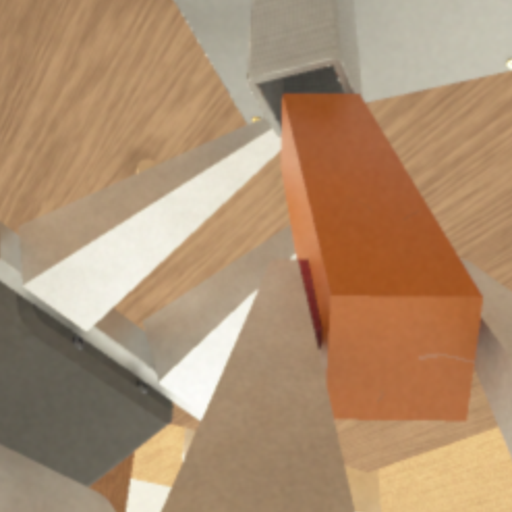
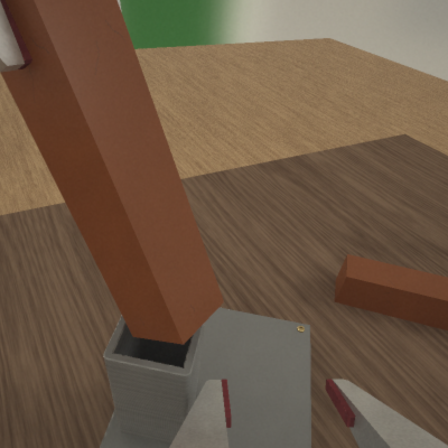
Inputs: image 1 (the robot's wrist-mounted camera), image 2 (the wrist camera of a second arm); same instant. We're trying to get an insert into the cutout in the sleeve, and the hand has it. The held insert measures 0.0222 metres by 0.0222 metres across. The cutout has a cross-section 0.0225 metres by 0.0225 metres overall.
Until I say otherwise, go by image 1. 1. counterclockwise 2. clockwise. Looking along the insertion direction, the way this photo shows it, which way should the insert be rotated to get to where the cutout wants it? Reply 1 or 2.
1
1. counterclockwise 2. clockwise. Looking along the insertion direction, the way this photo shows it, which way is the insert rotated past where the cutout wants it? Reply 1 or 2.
2
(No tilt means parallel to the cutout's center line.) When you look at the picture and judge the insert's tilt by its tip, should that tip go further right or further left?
The tip should go further right.
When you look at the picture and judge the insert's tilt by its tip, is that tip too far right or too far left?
The tip is too far left.
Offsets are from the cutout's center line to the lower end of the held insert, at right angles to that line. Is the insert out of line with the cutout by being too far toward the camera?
No
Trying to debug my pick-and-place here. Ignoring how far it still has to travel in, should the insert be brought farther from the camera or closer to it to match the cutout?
Closer
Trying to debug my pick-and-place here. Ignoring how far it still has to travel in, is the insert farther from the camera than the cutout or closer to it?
Farther
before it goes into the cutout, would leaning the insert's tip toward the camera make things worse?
no
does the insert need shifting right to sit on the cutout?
no
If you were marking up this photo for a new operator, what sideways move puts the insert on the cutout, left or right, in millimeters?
Left, 4 mm
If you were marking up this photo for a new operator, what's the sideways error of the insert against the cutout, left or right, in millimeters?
Right, 4 mm
